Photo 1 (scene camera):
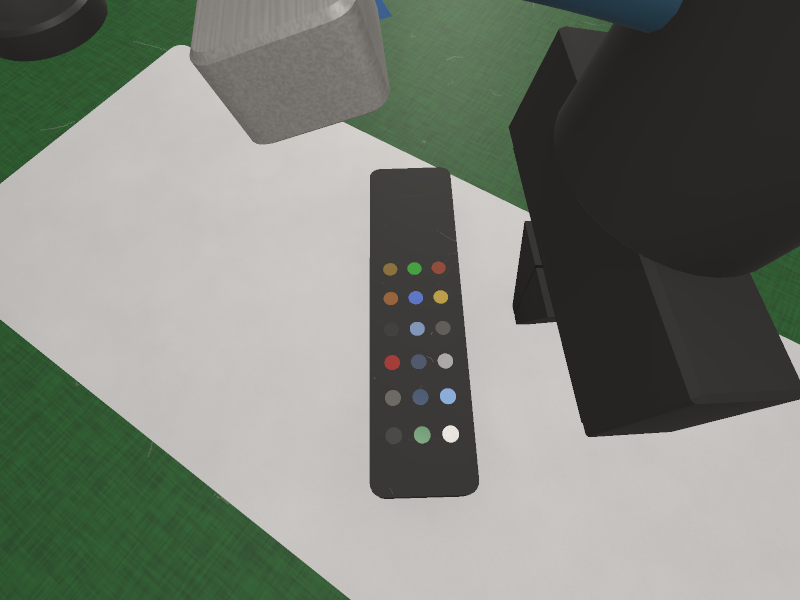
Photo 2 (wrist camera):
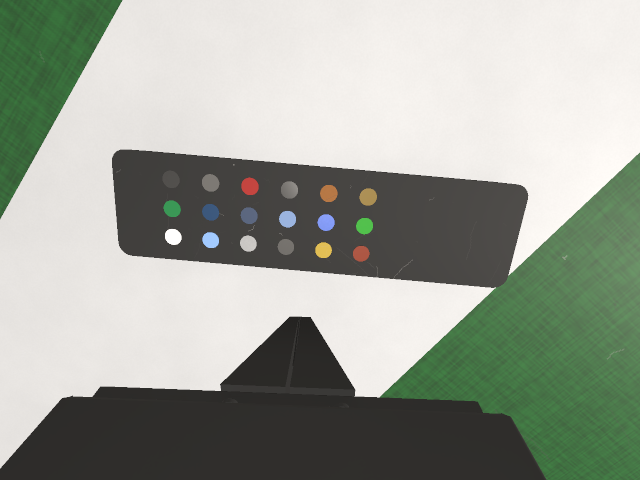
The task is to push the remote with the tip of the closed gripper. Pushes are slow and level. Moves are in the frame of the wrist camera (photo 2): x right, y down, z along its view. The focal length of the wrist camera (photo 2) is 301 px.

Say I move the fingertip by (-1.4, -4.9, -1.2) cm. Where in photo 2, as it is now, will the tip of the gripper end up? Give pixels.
(266, 217)

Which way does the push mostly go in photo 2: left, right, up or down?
up

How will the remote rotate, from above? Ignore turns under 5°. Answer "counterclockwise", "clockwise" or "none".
clockwise

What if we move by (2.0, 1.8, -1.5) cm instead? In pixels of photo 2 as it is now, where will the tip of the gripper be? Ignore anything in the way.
(345, 372)
